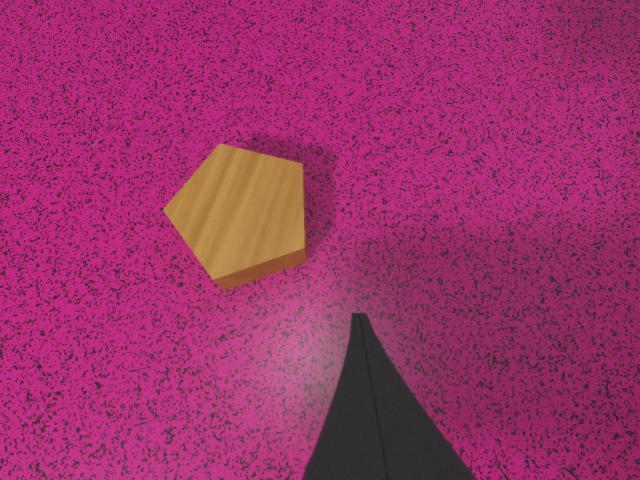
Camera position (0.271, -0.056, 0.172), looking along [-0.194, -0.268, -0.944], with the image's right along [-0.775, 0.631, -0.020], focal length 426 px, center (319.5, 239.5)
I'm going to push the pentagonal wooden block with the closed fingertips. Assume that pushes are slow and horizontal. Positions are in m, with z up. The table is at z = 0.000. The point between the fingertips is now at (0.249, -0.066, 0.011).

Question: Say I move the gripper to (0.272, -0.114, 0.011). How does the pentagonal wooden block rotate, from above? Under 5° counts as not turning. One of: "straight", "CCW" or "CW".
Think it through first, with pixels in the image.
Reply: The push goes from (358, 327) to (232, 268).
In the image, it goes mostly left.
The center of mass is at (244, 215).
The push's line passes below the center of mass.
Pushing left, below the center of mass, turns it clockwise.
Answer: CW

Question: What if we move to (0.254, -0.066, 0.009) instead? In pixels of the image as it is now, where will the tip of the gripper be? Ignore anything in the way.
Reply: (346, 336)
